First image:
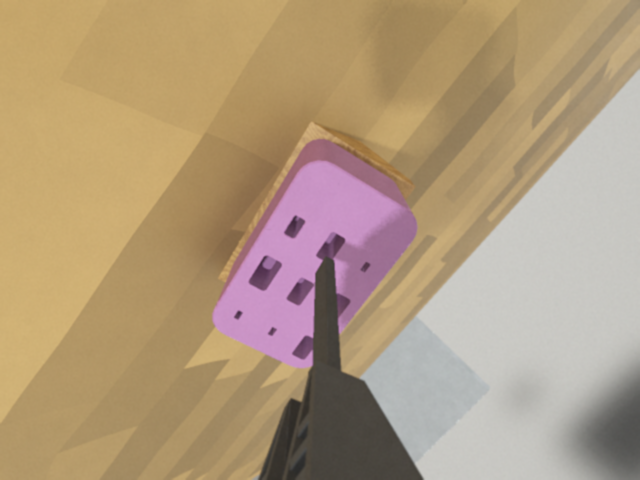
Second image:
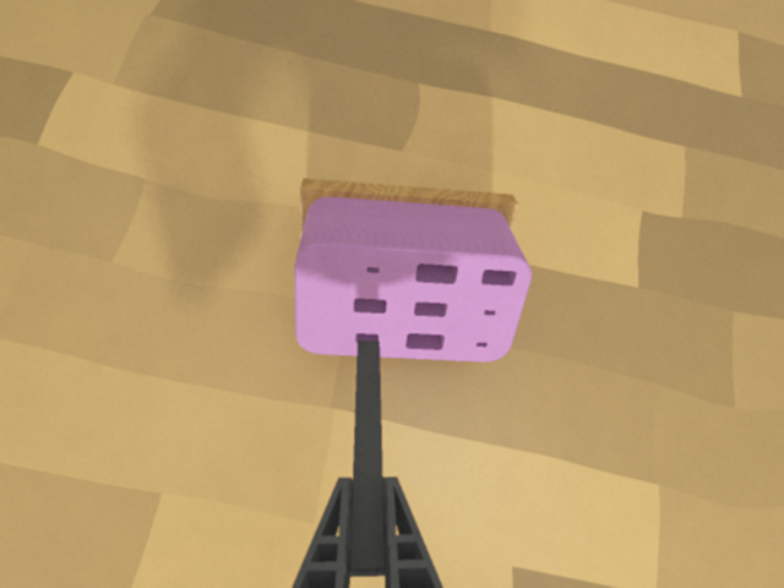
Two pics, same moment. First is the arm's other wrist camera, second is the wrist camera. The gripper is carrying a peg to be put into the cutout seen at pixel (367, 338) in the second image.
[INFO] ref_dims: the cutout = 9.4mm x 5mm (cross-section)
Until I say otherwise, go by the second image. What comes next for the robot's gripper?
Roll the peg 4° clockwise, as seen from its back end. Shift the peg 0.5 mm left and 13.5 mm away from the camera. Then guide it straight in.
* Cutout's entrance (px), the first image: (294, 227)
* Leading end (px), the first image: (324, 267)
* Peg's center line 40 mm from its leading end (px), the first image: (325, 340)
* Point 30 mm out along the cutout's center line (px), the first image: (288, 264)
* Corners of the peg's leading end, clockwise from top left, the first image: (325, 255), (335, 260), (324, 278), (314, 273)
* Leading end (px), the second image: (368, 344)
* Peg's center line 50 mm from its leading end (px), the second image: (367, 461)
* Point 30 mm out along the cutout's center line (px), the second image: (366, 392)
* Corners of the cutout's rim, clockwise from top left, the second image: (356, 333), (379, 334), (378, 344), (355, 342)
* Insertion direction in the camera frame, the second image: [-0.04, -0.55, 0.84]
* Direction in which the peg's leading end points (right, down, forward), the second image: [-0.04, -0.55, 0.84]
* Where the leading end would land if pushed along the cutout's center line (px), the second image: (368, 312)
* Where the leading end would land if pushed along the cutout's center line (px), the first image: (324, 243)
